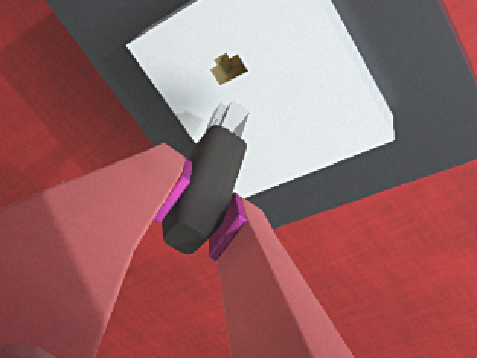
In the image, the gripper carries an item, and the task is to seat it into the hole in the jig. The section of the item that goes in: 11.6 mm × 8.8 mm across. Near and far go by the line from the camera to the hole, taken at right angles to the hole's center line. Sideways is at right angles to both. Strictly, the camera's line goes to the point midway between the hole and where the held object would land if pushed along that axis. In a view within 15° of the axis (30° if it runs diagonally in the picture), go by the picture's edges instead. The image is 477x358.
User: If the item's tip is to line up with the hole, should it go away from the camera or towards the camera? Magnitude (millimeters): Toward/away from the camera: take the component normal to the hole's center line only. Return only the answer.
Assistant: towards, 4.3 mm
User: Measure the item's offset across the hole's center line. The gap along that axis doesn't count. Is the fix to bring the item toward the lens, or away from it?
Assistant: Toward the lens, 4.3 mm.
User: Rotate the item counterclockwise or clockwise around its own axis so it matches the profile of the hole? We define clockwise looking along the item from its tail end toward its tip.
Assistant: clockwise
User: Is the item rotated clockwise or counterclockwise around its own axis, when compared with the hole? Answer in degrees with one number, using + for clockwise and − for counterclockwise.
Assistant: -23
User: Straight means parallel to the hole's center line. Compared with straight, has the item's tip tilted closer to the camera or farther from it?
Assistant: Closer to the camera.
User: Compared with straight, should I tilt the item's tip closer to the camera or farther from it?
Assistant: Farther from the camera.
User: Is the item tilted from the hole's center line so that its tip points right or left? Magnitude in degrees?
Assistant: left, 5°
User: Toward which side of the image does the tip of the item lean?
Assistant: Left
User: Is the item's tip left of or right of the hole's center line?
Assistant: right
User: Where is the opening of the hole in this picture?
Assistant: [228, 70]
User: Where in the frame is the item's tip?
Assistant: [231, 116]
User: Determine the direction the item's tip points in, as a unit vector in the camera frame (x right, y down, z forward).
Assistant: [0.22, -0.64, 0.74]
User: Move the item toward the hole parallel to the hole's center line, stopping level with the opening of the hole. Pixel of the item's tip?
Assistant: [244, 92]
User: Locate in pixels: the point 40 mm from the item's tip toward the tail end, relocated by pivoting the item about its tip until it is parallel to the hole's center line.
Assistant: [193, 190]
